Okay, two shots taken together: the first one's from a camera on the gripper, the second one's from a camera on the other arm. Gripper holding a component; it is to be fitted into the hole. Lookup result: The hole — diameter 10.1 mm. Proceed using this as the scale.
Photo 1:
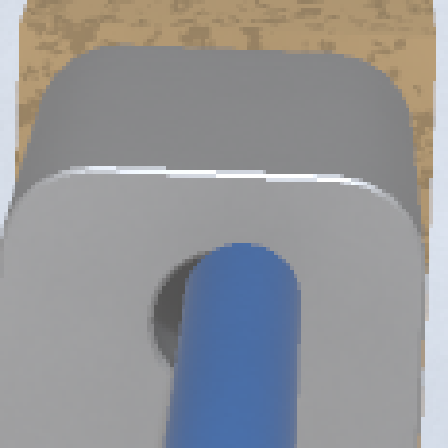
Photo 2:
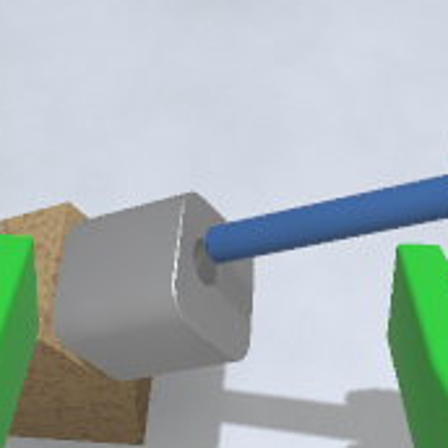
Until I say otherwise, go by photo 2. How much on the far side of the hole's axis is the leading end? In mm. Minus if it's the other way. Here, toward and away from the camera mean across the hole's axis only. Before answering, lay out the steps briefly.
Photo 2: leading end at (213,245), hole at (206,261)
Photo 1: leading end at (243,296), hole at (223,324)
Let g be the gap along the axis, d the offset away from photo 2's camera, and s the offset downward in photo 2
s ≈ -3.0 mm
In photo 2 it looks 2.1 mm out along the axis: 0.87 g + 0.49 d = 2.1
In photo 1 it looks 1.2 mm across the axis (right is positive): 0.6 d - 0.8 s = 1.2
Solving: g = 3.5 mm, d = -2.0 mm
=> -2.0
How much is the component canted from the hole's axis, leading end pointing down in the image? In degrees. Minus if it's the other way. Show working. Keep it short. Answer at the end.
Leading end at (213,245)
50 mm back along its center line: (440,197)
If it were straight, that would be at (437,193)
The difference has a component of 5.2 px down in the image
At about 5.3 px/mm, that's 5.2 / 5.3 = 1.0 mm
Its back end leans asin(1.0 / 50) = 1° that way, so its leading end points up in the image
=> -1
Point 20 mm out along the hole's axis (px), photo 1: (213,437)
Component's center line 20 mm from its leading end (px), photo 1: (232,417)
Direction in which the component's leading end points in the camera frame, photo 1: [0.02, -0.11, 0.99]
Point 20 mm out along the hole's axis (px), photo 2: (289,243)
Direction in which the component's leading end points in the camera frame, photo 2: [-0.88, 0.24, 0.41]
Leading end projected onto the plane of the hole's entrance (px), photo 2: (199,248)
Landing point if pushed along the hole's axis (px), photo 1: (244,278)
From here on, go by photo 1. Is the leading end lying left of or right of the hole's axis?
Right
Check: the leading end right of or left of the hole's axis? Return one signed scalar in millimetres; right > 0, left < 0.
1.2
